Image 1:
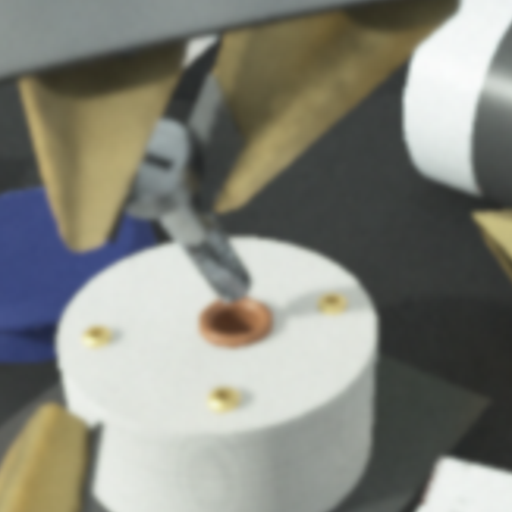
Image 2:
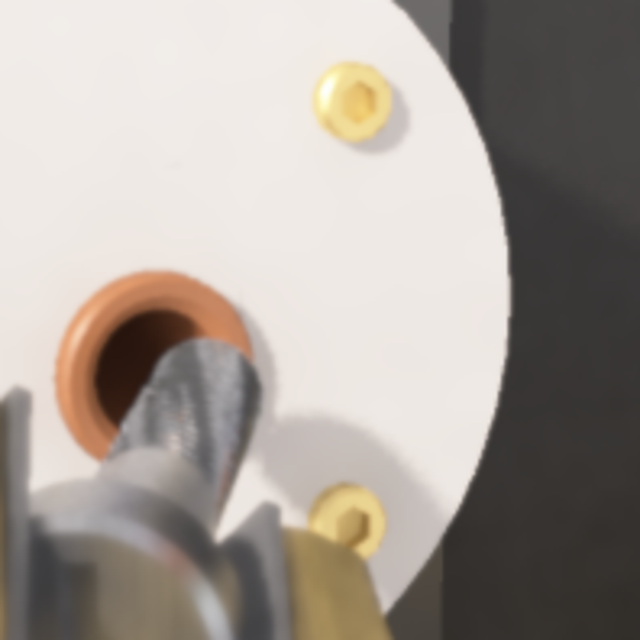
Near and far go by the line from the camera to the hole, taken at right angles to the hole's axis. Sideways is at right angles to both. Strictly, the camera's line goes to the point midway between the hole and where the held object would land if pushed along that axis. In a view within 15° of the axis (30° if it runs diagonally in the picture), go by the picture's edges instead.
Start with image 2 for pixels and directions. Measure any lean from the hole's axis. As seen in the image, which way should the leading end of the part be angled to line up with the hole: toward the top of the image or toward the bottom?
bottom
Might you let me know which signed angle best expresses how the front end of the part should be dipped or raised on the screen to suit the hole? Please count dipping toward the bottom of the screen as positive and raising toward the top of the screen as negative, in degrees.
+19°
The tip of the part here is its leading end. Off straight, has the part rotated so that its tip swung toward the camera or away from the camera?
Away from the camera
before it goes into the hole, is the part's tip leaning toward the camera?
no
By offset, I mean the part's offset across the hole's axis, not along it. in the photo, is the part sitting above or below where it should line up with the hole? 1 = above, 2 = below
1
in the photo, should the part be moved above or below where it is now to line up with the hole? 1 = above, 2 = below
2
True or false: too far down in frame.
False
